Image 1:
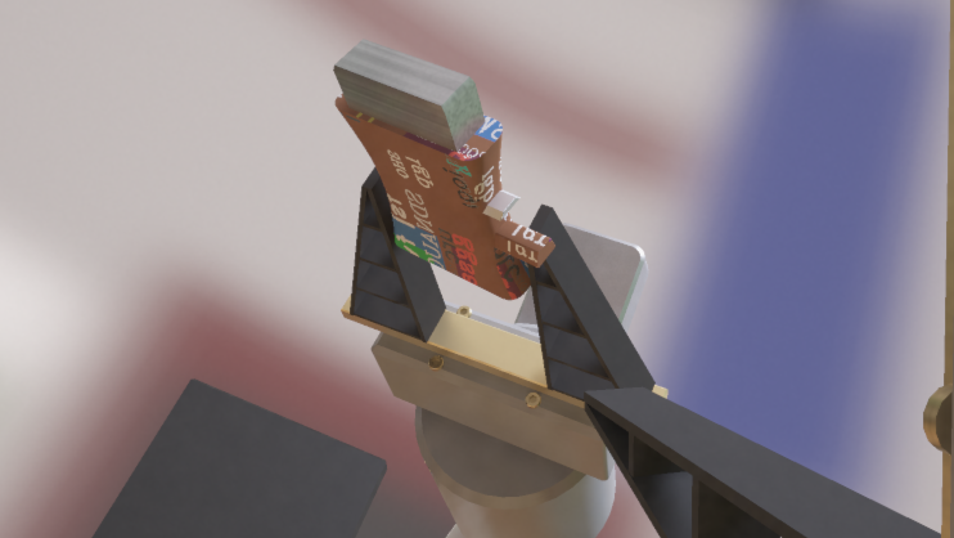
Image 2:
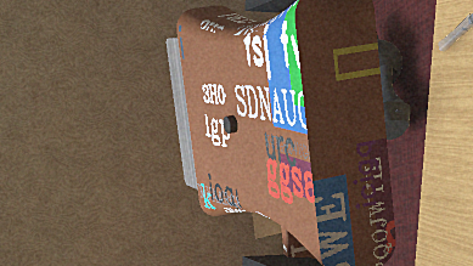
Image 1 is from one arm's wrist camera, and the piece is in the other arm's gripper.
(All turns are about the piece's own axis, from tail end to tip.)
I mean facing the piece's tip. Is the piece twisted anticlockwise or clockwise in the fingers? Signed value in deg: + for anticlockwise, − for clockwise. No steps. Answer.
-10
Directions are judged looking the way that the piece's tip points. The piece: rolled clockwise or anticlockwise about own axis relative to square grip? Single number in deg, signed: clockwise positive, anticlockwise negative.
-10
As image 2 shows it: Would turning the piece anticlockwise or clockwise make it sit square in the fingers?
Clockwise
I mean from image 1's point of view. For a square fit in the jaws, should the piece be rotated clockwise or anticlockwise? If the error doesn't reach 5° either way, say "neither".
Anticlockwise
